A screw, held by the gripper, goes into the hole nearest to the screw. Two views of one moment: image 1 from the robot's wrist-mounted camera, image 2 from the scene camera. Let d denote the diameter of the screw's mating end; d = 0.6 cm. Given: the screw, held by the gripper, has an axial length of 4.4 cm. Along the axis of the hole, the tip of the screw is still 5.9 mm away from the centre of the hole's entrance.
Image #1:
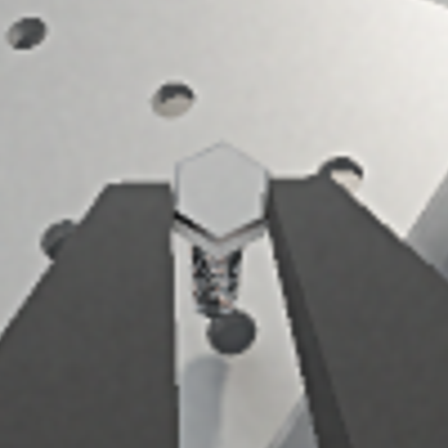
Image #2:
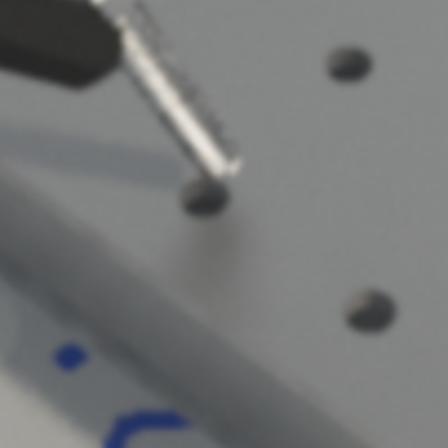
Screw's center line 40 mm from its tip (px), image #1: (220, 203)
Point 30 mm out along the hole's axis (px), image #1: (188, 210)
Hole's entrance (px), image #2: (204, 197)
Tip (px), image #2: (218, 160)

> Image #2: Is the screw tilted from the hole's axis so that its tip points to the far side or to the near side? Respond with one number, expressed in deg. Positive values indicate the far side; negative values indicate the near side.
7

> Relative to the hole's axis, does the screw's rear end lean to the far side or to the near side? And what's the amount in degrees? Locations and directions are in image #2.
Near side, 7 degrees
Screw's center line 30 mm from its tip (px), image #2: (129, 33)
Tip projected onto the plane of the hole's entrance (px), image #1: (221, 318)
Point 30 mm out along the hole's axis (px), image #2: (187, 35)
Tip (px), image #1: (214, 297)
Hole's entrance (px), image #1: (231, 332)
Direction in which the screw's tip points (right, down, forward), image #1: [0.04, 0.37, 0.93]
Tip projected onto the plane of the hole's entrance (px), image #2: (221, 190)

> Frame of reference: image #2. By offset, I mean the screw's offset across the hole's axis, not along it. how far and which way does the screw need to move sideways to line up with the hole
2.2 mm left
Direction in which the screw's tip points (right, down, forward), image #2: [0.31, 0.53, 0.79]

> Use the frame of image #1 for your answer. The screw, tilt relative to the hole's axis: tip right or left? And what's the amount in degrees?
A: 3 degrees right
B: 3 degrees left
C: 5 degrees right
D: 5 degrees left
D

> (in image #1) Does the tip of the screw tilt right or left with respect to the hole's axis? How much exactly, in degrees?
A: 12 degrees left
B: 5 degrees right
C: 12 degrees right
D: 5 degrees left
D
